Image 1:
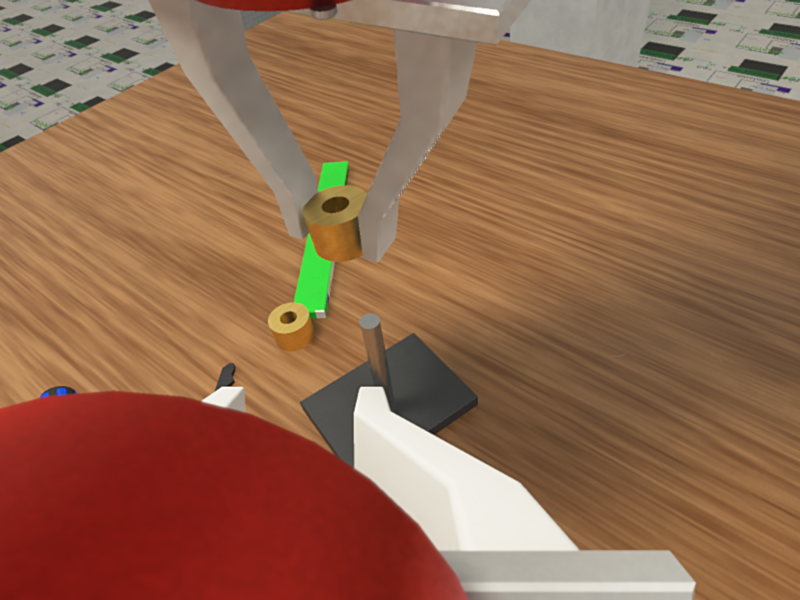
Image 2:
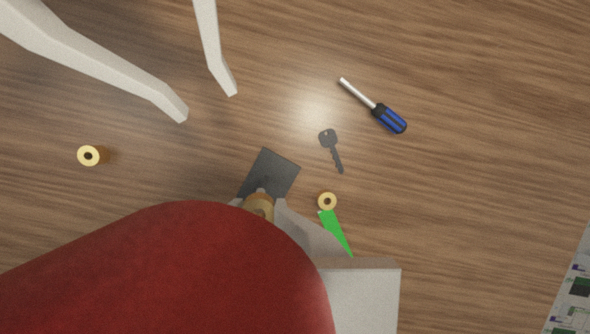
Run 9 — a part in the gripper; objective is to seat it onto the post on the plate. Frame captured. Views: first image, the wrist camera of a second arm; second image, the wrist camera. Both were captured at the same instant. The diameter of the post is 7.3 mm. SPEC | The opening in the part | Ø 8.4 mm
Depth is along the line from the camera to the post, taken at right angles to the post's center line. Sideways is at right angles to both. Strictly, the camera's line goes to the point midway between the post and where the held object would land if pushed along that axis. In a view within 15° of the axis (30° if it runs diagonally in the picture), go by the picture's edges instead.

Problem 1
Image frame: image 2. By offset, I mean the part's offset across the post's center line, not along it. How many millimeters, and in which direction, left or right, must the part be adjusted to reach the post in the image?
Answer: 3 mm, left
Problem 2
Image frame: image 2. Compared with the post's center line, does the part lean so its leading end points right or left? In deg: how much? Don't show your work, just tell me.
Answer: Left, 3.7°
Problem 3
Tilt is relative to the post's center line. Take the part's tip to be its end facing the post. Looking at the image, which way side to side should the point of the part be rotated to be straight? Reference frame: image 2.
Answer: Right
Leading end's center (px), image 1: x=346, y=241
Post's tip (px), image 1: x=369, y=321
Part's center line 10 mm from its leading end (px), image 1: x=338, y=215
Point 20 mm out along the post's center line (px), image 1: x=361, y=280
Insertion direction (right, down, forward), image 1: [0.10, 0.69, 0.72]
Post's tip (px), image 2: x=260, y=192
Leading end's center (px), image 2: x=259, y=207
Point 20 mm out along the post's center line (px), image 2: x=257, y=199
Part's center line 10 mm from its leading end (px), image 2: x=258, y=213
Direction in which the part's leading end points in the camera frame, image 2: [-0.13, -0.14, 0.98]
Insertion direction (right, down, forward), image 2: [-0.06, -0.14, 0.99]
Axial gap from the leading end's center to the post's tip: 0.036 m
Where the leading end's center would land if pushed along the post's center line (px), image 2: x=264, y=192
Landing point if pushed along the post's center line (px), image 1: x=363, y=318
